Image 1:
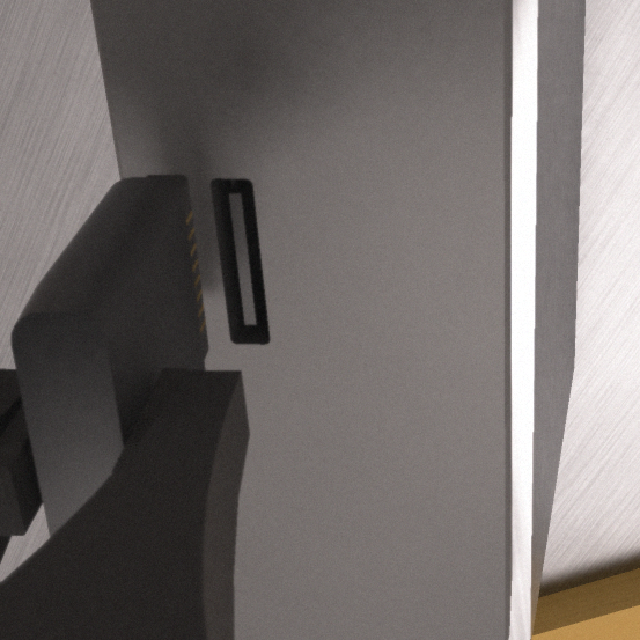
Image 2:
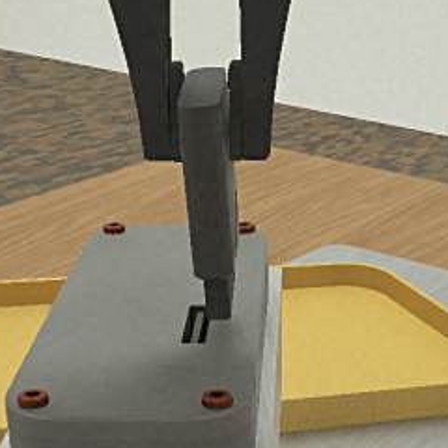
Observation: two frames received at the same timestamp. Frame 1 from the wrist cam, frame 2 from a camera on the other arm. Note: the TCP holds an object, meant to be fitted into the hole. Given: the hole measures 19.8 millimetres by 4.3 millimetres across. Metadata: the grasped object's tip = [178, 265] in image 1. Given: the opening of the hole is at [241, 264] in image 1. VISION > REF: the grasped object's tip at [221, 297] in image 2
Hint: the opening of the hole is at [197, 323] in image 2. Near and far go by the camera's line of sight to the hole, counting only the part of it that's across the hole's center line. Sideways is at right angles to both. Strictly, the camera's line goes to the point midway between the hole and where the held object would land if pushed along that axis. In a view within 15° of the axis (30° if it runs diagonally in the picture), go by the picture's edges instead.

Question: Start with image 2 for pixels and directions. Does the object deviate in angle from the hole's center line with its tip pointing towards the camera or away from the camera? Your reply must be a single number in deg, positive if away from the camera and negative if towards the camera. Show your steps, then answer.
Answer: If it were straight, the object would be seen about 71° from end-on
It's seen about 67° from end-on
Its rear end leans 71 - 67 = 4° towards the camera, so its tip points away from the camera
So: +4
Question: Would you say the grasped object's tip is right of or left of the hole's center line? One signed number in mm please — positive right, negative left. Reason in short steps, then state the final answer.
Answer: Tip at [221, 297], hole at [197, 323]
Gap along the axis ≈ 5.8 mm
Pushed straight in, it lands at [222, 329]
Its miss has a component of 25.1 px right
Scale that way ≈ 5.6 px/mm
Offset = 25.1 / 5.6 = 4.5 mm
So: +4.5
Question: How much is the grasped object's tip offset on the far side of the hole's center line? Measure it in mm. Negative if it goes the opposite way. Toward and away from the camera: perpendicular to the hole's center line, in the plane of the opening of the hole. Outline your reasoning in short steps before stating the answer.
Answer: Image 2: tip at [221, 297], hole at [197, 323]
Image 1: tip at [178, 265], hole at [241, 264]
Let g be the gap along the axis, d the offset away from image 2's camera, and s the offset to the right in image 2
s ≈ 4.5 mm
In image 2 it looks 4.3 mm out along the axis: 0.94 g + 0.34 d = 4.3
In image 1 it looks 2.6 mm out along the axis: 0.51 g + 0.73 d + 0.45 s = 2.6
Solving: g = 5.7 mm, d = -3.2 mm
So: -3.2
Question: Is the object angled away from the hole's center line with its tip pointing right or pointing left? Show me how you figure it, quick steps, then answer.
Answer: Tip at [221, 297]
30 mm back along its center line: [205, 122]
If it were straight, that would be at [217, 118]
The difference has a component of 11.7 px left
At about 6.18 px/mm, that's 11.7 / 6.18 = 1.9 mm
Its rear end leans asin(1.9 / 30) = 4° that way, so its tip points right
So: Right
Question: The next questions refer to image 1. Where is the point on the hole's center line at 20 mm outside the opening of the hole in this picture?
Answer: [194, 365]
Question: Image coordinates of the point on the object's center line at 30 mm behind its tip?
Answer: [99, 417]
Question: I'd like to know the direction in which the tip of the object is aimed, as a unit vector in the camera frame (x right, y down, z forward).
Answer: [-0.09, -0.43, 0.90]
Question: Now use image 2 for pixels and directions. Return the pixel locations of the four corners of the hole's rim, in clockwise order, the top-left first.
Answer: [189, 305], [212, 304], [205, 343], [180, 343]
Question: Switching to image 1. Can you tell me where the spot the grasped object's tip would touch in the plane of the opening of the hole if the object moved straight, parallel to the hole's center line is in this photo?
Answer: [192, 240]
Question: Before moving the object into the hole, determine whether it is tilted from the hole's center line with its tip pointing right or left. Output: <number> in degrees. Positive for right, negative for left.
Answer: -1
